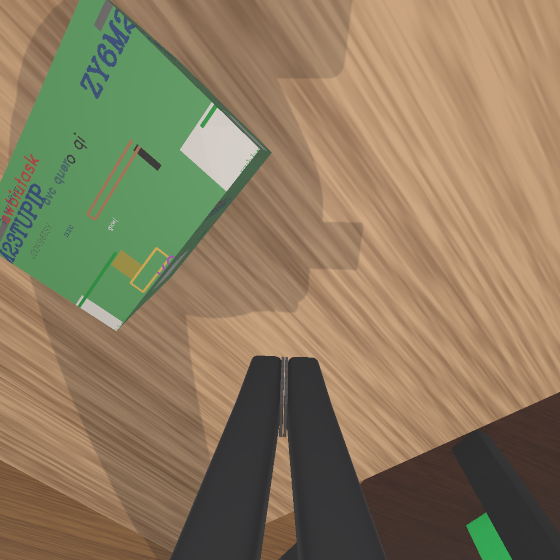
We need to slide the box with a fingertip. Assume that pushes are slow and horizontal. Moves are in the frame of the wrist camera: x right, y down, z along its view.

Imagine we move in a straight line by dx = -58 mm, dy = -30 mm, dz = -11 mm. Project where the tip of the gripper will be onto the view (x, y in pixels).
(71, 275)

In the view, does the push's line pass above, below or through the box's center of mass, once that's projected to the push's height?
Below it

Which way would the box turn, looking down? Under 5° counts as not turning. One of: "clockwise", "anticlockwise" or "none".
clockwise

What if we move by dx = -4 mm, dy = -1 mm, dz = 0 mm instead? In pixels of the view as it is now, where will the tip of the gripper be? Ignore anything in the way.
(270, 370)

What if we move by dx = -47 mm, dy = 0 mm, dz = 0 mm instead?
(132, 372)

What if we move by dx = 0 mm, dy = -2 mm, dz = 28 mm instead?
(283, 343)

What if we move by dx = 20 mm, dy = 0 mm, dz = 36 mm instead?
(328, 344)

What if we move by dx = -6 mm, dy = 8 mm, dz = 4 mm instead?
(266, 393)
